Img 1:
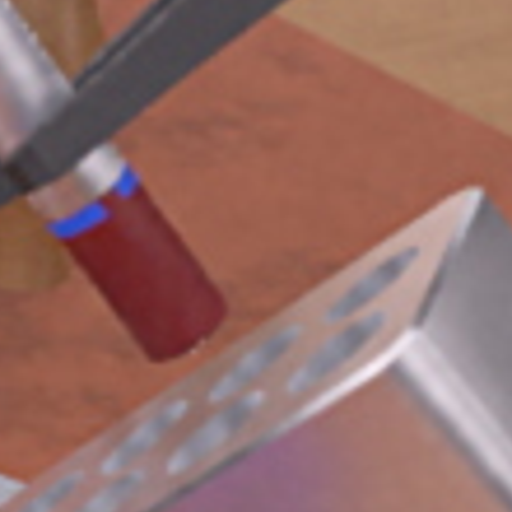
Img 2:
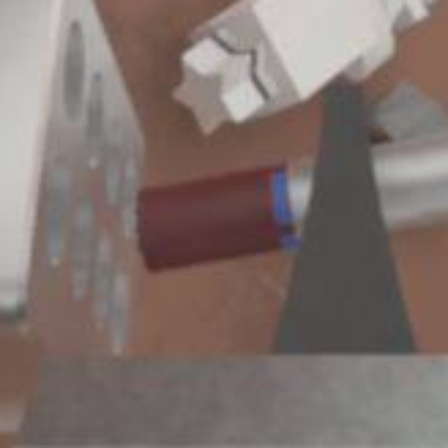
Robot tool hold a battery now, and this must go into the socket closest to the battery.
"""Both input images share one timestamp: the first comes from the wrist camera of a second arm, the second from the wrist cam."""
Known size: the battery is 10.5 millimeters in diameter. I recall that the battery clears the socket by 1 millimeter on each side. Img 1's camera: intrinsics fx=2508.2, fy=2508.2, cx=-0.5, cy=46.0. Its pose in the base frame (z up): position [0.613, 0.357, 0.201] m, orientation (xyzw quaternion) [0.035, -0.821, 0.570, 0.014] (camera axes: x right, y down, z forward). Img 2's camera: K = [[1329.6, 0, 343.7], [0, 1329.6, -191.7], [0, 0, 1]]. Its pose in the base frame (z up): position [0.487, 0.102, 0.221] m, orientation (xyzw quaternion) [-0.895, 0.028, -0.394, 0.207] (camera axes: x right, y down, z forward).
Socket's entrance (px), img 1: [254, 363]
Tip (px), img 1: [190, 332]
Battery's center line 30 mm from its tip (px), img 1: [26, 112]
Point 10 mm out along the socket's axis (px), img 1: [194, 291]
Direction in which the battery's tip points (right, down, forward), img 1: [0.58, 0.79, 0.21]
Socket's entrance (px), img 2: [82, 246]
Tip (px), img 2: [143, 231]
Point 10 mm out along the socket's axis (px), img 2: [163, 246]
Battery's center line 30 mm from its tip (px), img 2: [376, 189]
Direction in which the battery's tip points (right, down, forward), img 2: [-0.98, 0.19, 0.03]
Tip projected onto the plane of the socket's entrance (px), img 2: [87, 231]
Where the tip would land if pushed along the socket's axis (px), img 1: [232, 384]
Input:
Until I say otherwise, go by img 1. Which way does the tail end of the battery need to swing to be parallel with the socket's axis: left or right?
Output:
Left
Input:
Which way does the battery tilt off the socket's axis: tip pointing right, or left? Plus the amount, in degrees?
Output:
Left, 3°
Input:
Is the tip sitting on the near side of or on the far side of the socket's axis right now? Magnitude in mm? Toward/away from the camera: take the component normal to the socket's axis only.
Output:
Near side, 1.1 mm
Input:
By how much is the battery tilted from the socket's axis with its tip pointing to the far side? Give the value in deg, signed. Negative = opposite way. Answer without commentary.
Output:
11
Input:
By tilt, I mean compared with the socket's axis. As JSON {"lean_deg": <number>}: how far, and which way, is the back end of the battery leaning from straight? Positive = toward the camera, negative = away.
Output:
{"lean_deg": 11}
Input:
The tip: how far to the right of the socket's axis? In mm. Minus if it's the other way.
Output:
-3.2
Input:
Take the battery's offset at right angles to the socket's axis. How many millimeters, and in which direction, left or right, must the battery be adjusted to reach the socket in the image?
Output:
3.2 mm, right
